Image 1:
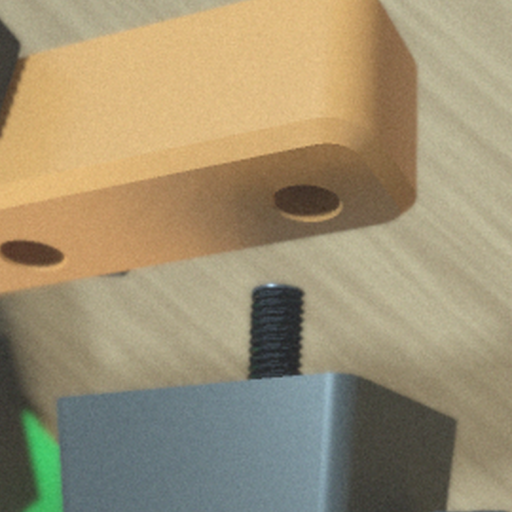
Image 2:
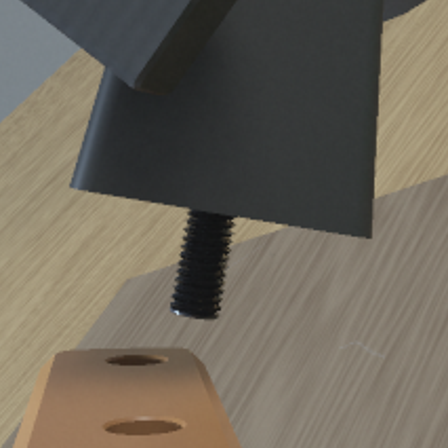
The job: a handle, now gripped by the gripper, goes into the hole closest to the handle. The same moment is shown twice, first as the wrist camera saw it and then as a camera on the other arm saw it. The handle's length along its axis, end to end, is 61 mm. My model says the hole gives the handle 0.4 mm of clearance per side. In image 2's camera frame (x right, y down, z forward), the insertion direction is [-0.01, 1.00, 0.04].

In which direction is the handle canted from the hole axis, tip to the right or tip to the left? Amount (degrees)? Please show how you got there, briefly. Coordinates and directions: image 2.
Tip at (194, 314)
30 mm back along its center line: (240, 53)
If it were straight, that would be at (194, 48)
The difference has a component of 45.3 px to the right
At about 8.92 px/mm, that's 45.3 / 8.92 = 5.1 mm
Its tail end leans asin(5.1 / 30) = 10° that way, so its tip points to the left
Answer: Left, 10°
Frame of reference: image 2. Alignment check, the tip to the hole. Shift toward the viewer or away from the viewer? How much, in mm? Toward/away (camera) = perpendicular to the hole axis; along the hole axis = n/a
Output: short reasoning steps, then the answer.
Image 2: tip at (194, 314), hole at (136, 359)
Image 1: tip at (278, 290), hole at (306, 203)
Let g be the gap along the axis, d the offset away from image 2's camera, and s the offset to the right in image 2
s ≈ 6.6 mm
In image 2 it looks 5.0 mm out along the axis: 0.99 g + 0.17 d = 5.0
In image 1 it looks -2.4 mm across the axis (right is positive): 0.9 d + 0.43 s = -2.4
Solving: g = 6.0 mm, d = -5.8 mm
Answer: Away, 5.8 mm
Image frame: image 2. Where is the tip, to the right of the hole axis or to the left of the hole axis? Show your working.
Tip at (194, 314), hole at (136, 359)
Gap along the axis ≈ 6.1 mm
Pushed straight in, it lands at (194, 367)
Its miss has a component of 57.4 px to the right
Scale that way ≈ 8.72 px/mm
Offset = 57.4 / 8.72 = 6.6 mm
Answer: Right
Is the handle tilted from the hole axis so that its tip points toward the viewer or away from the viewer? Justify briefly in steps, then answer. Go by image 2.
If it were straight, the handle would be seen about 82° from end-on
It's seen about 80° from end-on
Its tail end leans 82 - 80 = 2° toward the viewer, so its tip points away from the viewer
Answer: Away
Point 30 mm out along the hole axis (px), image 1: (286, 490)
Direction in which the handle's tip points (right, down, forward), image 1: [-0.02, -0.95, 0.32]
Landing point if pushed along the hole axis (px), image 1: (282, 240)
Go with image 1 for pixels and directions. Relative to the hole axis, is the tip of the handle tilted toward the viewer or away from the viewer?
Toward
